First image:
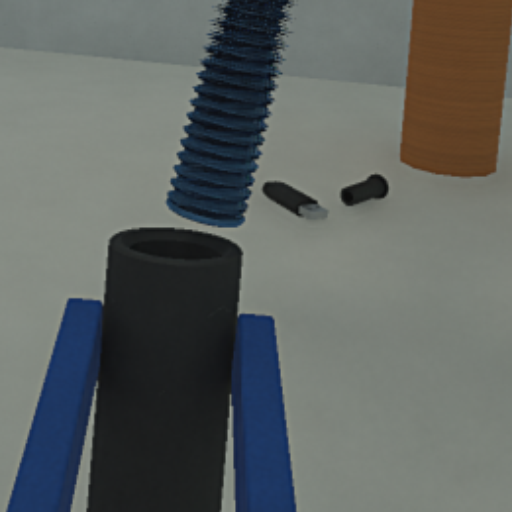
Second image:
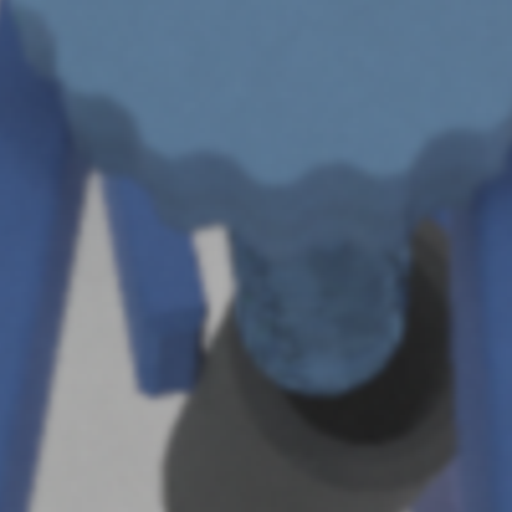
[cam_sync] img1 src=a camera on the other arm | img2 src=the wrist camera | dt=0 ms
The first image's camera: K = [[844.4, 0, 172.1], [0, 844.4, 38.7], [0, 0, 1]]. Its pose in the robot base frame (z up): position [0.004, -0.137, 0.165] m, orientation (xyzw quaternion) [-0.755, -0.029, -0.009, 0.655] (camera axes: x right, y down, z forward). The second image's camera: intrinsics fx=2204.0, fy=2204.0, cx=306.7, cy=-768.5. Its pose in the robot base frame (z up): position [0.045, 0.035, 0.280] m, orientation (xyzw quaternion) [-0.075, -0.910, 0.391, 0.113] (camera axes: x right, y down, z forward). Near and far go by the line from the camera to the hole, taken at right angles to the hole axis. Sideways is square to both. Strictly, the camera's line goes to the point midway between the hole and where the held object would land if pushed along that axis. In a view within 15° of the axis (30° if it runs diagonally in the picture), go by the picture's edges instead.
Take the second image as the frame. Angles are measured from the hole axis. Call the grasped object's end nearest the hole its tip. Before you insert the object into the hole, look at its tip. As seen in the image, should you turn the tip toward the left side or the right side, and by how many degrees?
The left side, 8.4 degrees

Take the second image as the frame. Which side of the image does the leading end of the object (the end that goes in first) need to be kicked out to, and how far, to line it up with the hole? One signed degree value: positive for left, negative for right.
8.4°
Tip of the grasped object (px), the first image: (204, 213)
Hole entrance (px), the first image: (175, 243)
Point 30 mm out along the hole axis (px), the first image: (193, 37)
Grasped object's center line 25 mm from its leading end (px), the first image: (246, 44)
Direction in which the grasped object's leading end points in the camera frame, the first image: [-0.23, 0.97, 0.07]
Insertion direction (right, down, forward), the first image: [-0.08, 1.00, 0.02]
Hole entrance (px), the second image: (365, 335)
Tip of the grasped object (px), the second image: (321, 302)
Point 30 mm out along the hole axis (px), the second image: (447, 209)
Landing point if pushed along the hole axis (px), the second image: (310, 321)
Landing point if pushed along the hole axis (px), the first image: (201, 248)

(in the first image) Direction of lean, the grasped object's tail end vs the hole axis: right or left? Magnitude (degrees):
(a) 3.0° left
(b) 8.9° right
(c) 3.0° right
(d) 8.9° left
b

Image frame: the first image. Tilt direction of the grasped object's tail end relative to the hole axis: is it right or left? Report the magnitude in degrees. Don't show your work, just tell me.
Right, 8.9°
